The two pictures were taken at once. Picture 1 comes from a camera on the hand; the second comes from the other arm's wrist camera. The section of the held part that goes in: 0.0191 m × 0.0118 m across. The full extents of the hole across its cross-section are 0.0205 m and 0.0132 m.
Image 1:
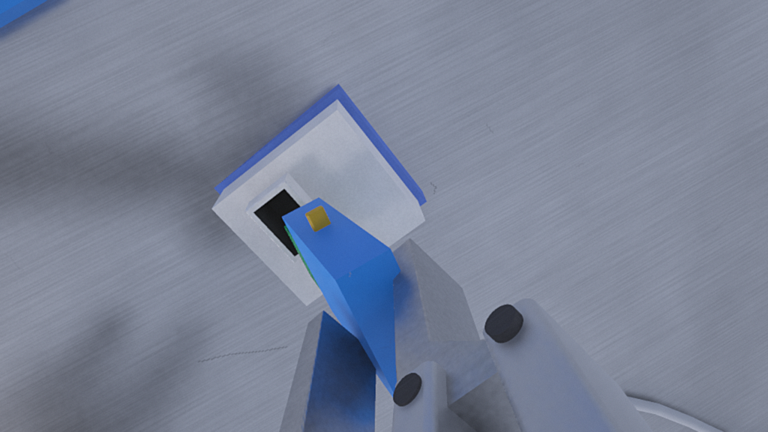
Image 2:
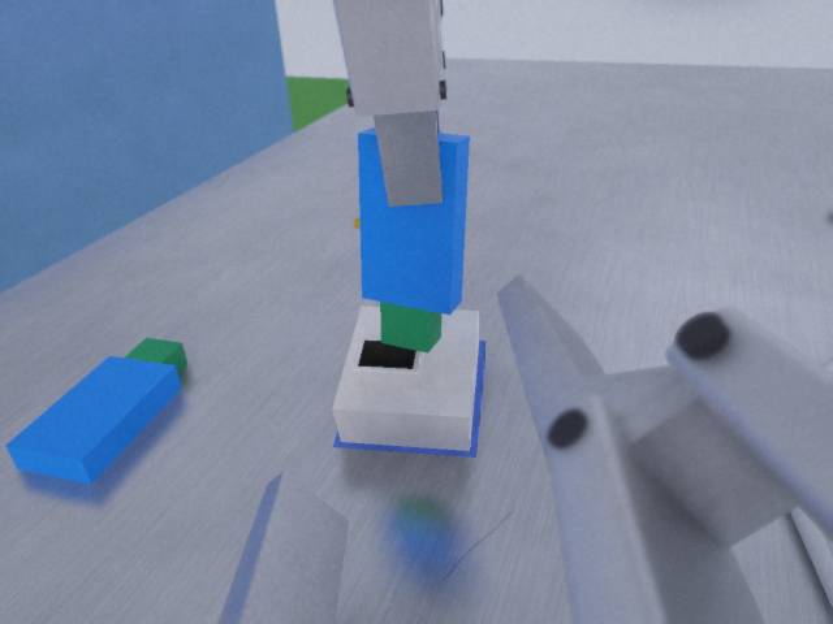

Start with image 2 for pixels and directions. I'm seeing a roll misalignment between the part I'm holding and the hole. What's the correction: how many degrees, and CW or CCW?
14° CCW
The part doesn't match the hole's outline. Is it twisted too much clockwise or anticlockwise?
clockwise
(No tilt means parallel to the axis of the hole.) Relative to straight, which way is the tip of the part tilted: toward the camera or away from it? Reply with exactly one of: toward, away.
toward
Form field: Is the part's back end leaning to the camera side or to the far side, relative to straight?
The back end leans 17° to the far side.
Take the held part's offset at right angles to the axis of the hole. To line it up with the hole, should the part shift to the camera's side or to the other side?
the camera's side
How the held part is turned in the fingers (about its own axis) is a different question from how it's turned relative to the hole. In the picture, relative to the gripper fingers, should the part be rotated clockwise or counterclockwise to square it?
It should be rotated counterclockwise.
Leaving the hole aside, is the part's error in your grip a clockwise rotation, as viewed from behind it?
Yes
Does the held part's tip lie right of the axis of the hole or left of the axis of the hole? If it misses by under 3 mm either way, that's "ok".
Right
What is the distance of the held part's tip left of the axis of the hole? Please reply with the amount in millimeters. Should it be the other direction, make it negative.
-9
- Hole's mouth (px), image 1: [289, 223]
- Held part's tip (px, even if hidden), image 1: [313, 242]
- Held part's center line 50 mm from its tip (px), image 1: [359, 293]
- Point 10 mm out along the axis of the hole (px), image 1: [286, 235]
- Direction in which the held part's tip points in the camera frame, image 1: [-0.35, -0.20, 0.92]
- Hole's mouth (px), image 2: [388, 354]
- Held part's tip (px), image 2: [411, 341]
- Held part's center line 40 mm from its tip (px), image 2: [412, 238]
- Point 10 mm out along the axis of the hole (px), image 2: [385, 335]
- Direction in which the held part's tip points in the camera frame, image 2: [-0.01, 0.90, 0.43]
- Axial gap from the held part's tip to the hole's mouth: 4 mm
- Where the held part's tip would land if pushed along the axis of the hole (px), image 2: [412, 349]
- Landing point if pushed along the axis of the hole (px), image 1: [313, 236]
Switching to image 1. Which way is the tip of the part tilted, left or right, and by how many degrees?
Left, 14 degrees
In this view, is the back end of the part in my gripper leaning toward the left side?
No
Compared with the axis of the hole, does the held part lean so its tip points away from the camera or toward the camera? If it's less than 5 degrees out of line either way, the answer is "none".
Away
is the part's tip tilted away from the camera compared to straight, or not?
yes
